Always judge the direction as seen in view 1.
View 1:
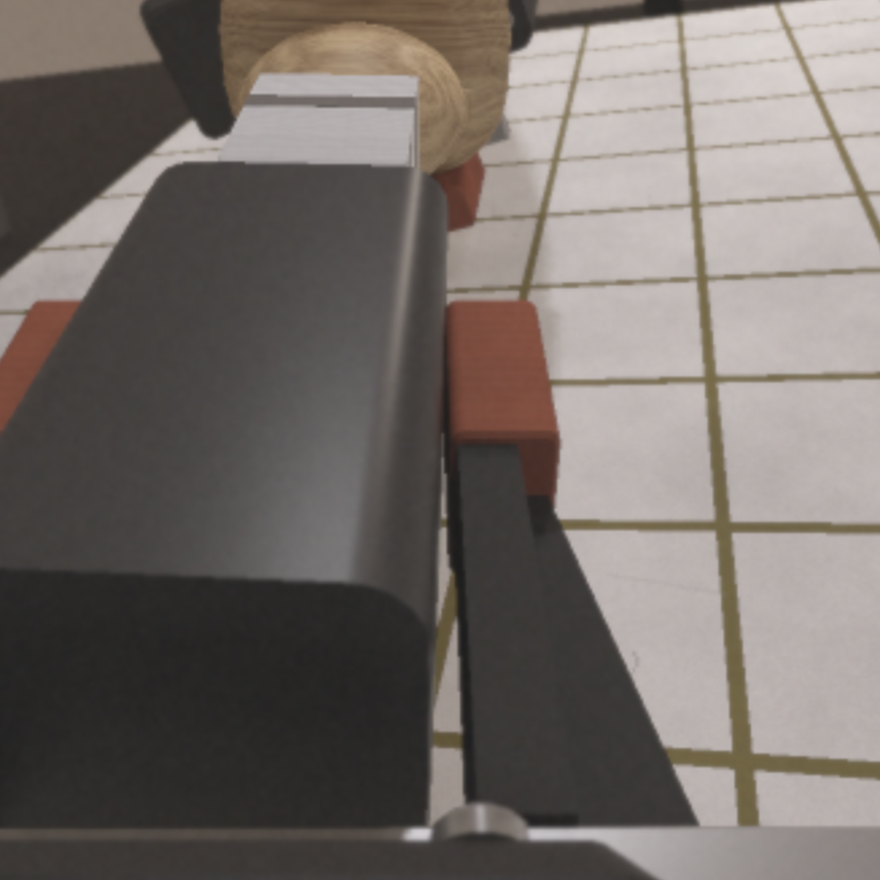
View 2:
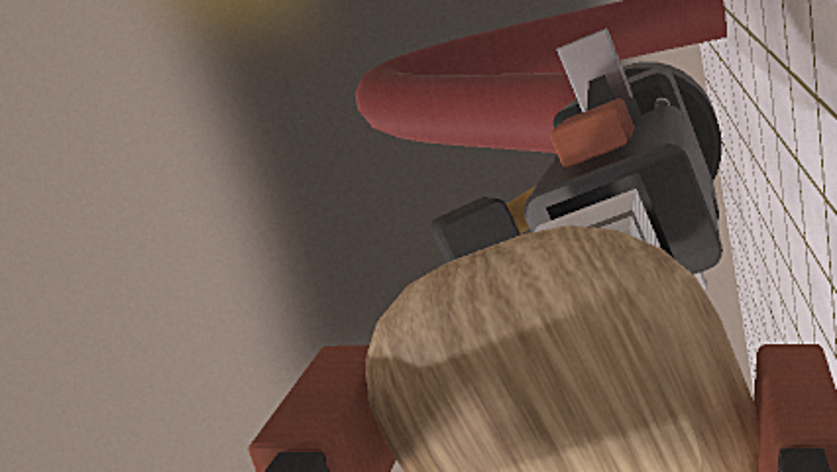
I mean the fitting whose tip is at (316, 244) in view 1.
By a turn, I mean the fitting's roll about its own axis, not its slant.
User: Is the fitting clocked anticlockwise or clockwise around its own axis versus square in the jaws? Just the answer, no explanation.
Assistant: Clockwise

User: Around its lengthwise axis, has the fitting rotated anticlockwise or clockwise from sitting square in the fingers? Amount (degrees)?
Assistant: Clockwise, 21°
